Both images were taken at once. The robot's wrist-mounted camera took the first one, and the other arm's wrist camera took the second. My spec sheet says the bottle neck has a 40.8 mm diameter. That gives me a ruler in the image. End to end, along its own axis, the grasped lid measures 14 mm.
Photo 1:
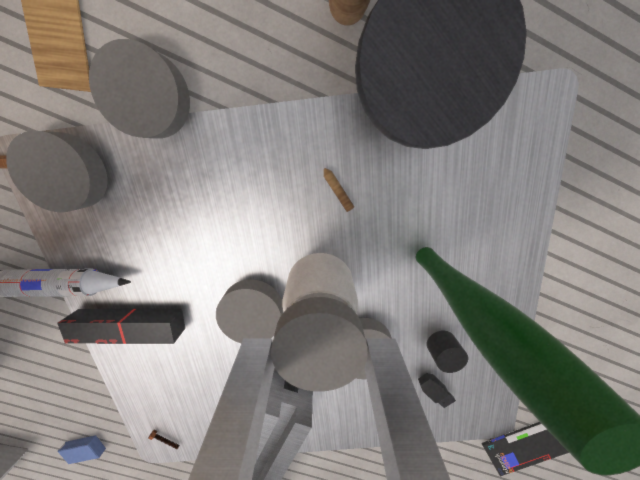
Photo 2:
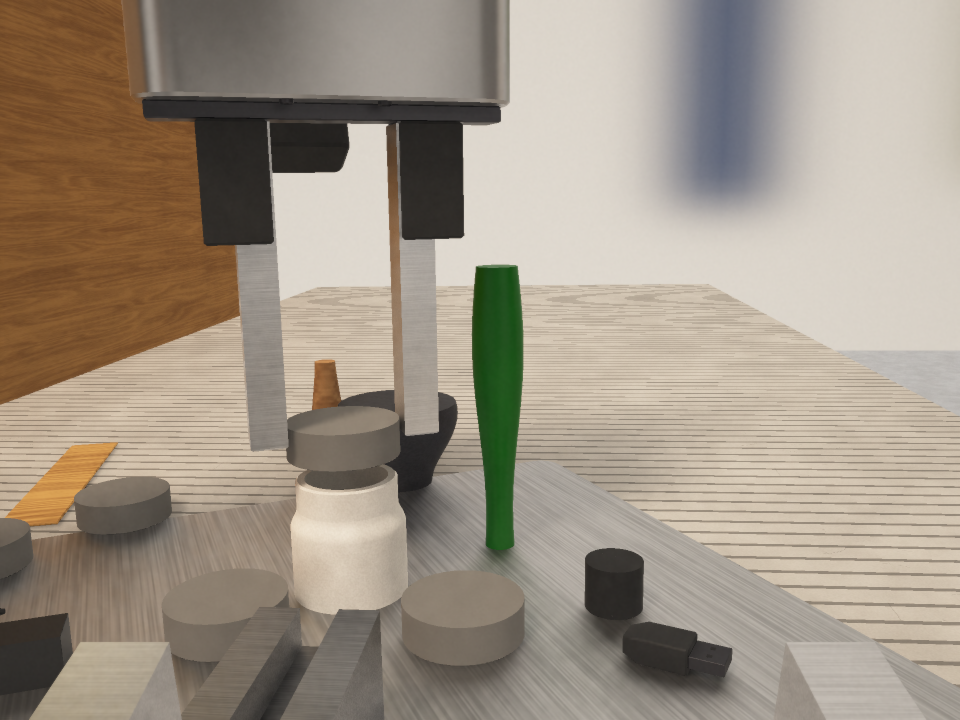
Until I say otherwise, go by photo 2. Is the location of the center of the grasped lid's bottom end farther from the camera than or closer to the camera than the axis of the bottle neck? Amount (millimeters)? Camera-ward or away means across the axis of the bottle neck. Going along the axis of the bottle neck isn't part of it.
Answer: closer, 0.1 mm

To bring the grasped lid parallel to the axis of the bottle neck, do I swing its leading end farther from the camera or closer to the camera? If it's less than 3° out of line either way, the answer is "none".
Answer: none

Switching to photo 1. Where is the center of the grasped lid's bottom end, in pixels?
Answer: [319, 335]

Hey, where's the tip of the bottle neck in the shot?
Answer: [320, 324]

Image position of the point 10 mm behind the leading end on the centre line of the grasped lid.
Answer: [319, 348]

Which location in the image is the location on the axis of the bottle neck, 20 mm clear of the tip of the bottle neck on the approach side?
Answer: [320, 349]

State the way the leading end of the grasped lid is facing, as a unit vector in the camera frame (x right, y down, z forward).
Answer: [0.00, -0.34, 0.94]

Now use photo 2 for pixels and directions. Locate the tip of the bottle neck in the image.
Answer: [346, 475]

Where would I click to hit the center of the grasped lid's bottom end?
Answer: [344, 454]

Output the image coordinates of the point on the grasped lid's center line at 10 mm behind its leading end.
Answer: [342, 430]

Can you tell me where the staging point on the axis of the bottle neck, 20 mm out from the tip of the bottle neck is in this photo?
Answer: [344, 427]

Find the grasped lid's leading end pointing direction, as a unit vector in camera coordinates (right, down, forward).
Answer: [0.02, 0.98, 0.19]

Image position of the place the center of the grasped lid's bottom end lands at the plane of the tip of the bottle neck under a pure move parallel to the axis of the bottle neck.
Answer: [345, 475]

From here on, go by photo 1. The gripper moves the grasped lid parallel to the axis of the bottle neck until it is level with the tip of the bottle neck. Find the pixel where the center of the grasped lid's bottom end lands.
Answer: [319, 324]
